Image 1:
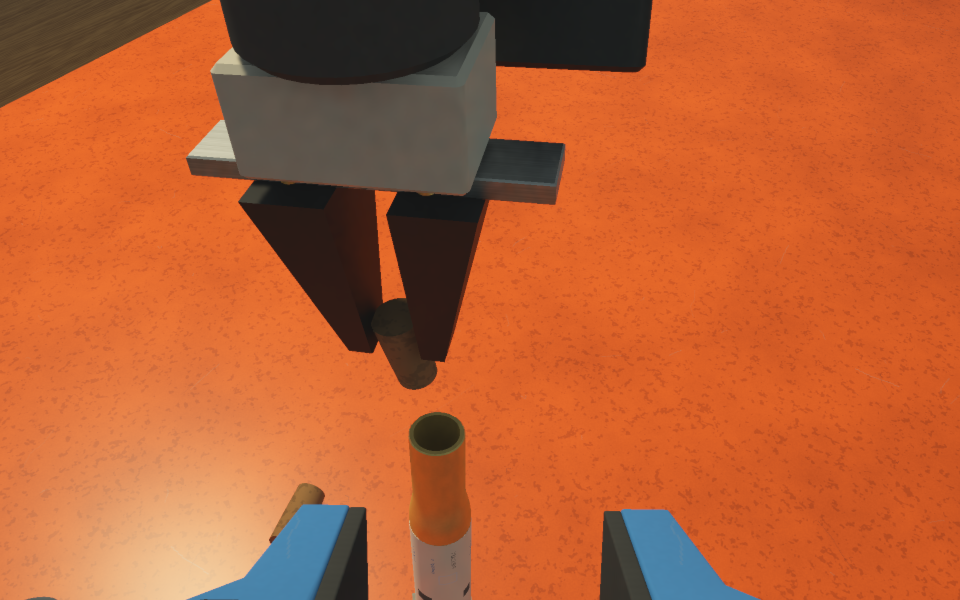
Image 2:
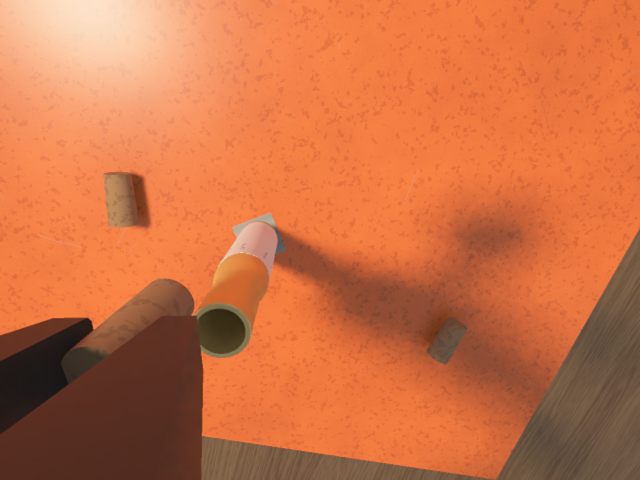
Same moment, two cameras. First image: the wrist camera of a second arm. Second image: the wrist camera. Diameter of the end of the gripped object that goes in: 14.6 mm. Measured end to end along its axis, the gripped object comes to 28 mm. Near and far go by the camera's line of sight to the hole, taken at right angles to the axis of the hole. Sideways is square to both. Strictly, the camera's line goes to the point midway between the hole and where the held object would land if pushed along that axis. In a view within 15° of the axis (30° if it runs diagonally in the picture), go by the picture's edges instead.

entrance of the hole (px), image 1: (436, 432)
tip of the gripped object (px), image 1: (417, 373)
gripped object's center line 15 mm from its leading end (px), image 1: (406, 344)
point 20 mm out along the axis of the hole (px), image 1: (435, 388)
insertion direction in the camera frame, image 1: [-0.01, 0.77, 0.64]
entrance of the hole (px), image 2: (220, 331)
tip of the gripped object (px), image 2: (169, 300)
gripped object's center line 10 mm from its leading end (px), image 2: (149, 323)
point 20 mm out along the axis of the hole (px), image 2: (203, 370)
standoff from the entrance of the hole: 10 mm
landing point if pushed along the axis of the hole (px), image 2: (181, 286)
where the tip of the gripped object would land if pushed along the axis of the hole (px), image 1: (418, 395)

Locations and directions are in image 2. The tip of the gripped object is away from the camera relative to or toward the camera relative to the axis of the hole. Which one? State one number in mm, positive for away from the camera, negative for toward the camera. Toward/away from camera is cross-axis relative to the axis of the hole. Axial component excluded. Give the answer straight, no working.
-7

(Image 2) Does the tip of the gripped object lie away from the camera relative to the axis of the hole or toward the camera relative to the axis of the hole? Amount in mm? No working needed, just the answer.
7 mm toward

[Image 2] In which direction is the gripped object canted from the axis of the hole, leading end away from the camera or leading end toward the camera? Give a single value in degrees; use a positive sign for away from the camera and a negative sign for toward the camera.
-12

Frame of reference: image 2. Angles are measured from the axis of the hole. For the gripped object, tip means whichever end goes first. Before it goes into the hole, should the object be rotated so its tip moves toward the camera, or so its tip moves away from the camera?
It should be rotated so its tip moves away from the camera.
